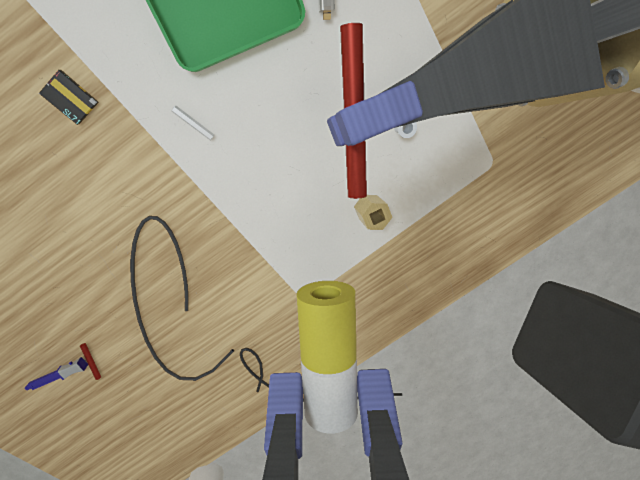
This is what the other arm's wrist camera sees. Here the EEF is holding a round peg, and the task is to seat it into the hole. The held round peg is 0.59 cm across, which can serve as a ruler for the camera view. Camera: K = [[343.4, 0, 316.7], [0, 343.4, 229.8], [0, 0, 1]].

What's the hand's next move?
Tilt the round peg's tail end 4 degrees to the far side, pivoting on its tip. Move the round peg 9.9 mm left and 15.3 mm to the near side. Then slide it straight in.
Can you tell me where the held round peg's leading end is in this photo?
[357, 196]
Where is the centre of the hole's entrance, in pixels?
[325, 292]
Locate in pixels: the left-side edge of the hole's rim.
[311, 292]
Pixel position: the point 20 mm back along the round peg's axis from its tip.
[354, 127]
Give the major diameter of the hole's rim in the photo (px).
29
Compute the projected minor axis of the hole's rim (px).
12
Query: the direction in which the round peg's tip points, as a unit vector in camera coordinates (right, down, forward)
[0.07, 0.94, 0.32]
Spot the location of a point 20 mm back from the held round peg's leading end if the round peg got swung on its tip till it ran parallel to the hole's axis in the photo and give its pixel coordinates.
[356, 127]
